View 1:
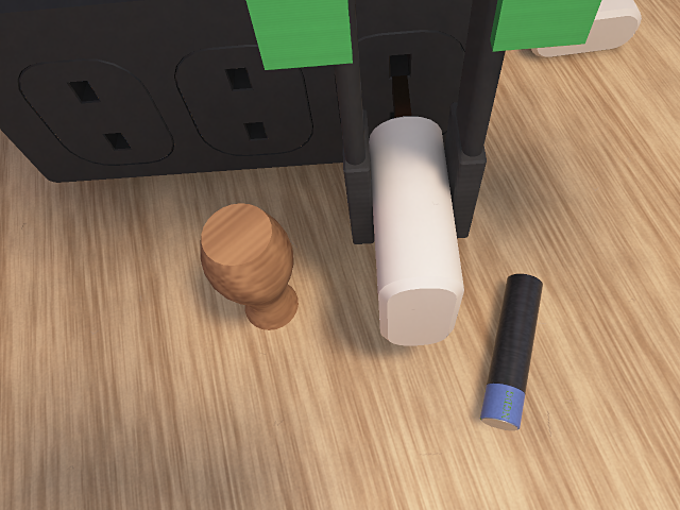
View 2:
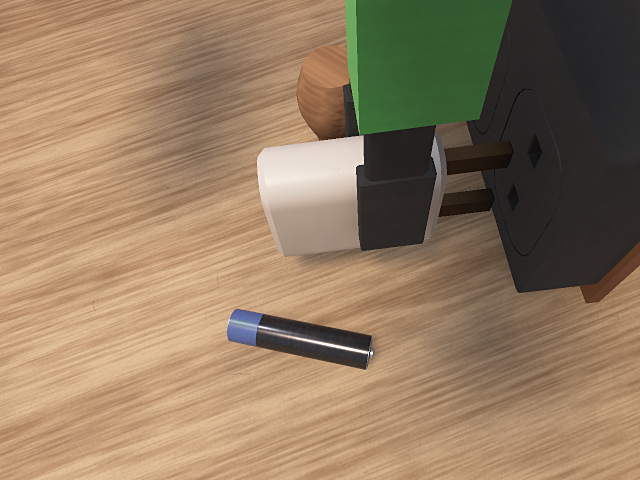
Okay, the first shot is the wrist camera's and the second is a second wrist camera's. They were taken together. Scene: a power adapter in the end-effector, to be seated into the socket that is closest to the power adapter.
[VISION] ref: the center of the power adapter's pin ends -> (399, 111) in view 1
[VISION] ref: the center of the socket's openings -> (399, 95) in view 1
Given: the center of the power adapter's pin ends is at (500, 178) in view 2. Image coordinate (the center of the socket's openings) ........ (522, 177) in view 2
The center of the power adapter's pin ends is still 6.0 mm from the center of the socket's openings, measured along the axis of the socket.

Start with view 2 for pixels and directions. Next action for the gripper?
It's lined up and straight, so push it straight in.
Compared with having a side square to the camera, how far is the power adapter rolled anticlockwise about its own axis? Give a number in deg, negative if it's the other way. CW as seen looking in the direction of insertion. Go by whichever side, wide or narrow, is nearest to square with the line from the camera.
32
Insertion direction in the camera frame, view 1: [-0.02, -0.88, 0.47]
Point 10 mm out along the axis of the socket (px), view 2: (486, 181)
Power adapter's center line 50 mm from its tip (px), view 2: (320, 200)
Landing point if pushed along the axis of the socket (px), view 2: (521, 175)
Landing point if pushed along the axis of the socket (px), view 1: (397, 95)
